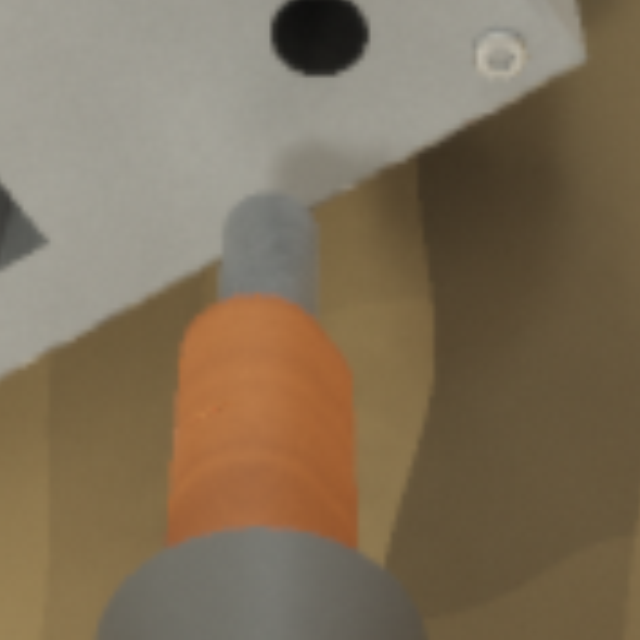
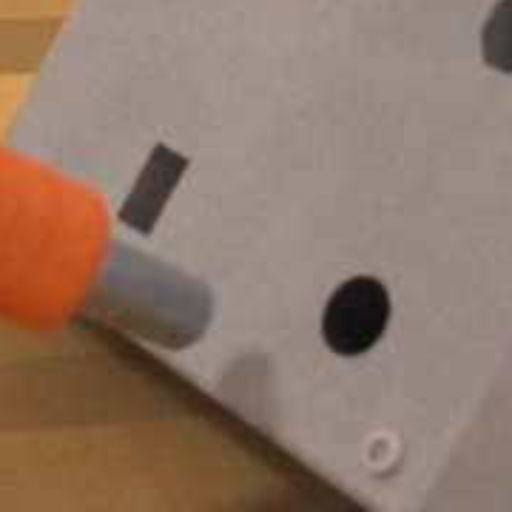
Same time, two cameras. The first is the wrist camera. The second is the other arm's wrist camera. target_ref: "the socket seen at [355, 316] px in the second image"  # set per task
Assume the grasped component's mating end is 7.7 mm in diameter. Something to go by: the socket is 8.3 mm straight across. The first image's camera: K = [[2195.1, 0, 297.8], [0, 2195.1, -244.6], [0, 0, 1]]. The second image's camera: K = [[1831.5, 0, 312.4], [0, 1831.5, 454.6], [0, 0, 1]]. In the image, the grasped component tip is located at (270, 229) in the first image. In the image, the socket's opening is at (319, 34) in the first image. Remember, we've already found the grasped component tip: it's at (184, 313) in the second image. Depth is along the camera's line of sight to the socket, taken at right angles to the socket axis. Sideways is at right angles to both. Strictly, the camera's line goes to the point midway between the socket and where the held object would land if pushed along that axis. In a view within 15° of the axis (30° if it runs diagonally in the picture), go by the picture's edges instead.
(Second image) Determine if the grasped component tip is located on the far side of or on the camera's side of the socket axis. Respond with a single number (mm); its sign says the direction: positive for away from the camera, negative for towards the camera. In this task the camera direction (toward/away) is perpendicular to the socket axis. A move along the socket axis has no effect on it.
10.6
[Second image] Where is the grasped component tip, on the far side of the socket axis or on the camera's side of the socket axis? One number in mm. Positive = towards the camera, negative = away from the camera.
-10.6
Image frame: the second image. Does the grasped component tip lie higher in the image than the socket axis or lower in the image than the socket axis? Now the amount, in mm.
7.0 mm lower
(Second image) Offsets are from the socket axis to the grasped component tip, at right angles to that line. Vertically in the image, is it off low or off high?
Low
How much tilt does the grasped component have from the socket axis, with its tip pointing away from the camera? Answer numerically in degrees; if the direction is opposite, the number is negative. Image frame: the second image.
1
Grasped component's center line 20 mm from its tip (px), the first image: (266, 389)
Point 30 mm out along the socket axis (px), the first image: (314, 245)
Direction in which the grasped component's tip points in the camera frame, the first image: [0.00, -0.39, 0.92]
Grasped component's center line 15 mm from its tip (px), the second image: (77, 267)
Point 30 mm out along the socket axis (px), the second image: (150, 211)
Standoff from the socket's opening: 10.8 mm
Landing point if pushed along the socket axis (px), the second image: (253, 345)
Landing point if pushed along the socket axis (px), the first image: (274, 156)
